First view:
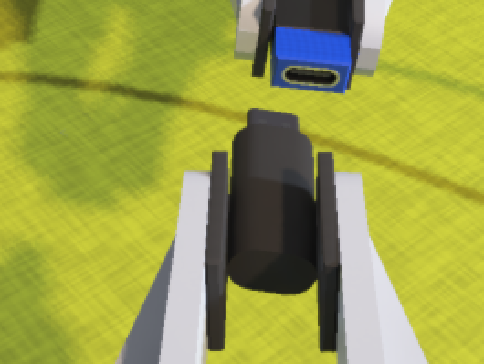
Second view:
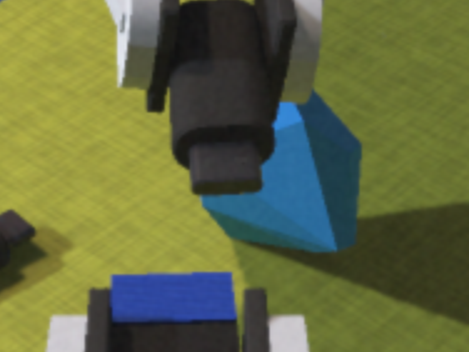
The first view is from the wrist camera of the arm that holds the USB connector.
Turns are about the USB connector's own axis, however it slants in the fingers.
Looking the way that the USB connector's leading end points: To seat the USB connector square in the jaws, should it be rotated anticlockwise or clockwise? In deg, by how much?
11° anticlockwise
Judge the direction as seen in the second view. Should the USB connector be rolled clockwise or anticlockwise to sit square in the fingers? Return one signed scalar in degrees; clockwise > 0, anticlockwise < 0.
11
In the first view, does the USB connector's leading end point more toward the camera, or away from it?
away
